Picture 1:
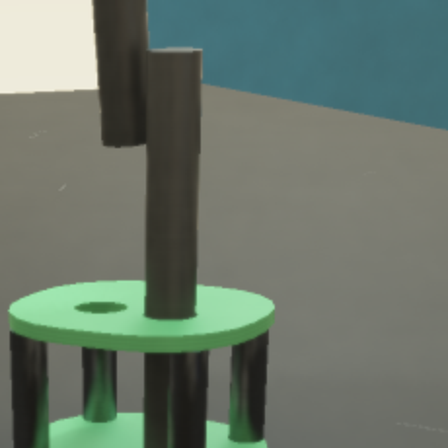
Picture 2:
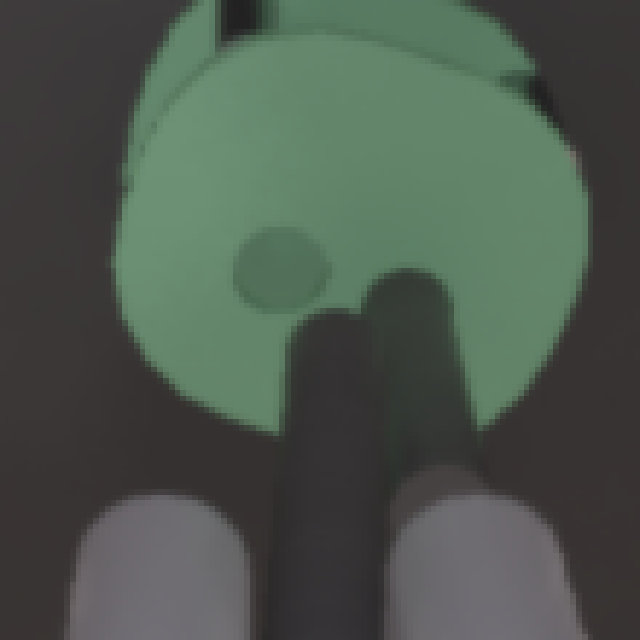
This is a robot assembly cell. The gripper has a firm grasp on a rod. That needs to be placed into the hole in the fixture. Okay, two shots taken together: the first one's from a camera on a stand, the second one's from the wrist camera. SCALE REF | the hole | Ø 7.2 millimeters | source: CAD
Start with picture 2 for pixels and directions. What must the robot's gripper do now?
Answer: Swing the rod's back end 4.0° to the right and 4.4° nearer to the camera, pivoting on its leading end. Move the rod 0.0035 m to the left and 0.0023 m further from the camera. Then guide it straight in.
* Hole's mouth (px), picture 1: (101, 307)
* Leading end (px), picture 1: (128, 141)
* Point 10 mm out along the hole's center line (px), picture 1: (100, 229)
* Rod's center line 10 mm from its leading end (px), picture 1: (122, 57)
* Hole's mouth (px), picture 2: (280, 271)
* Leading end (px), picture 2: (336, 353)
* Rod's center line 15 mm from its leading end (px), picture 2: (331, 476)
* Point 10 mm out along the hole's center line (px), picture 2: (283, 325)
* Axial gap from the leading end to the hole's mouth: 0.0204 m
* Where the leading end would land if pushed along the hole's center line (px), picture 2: (323, 238)
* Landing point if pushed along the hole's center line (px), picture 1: (127, 303)
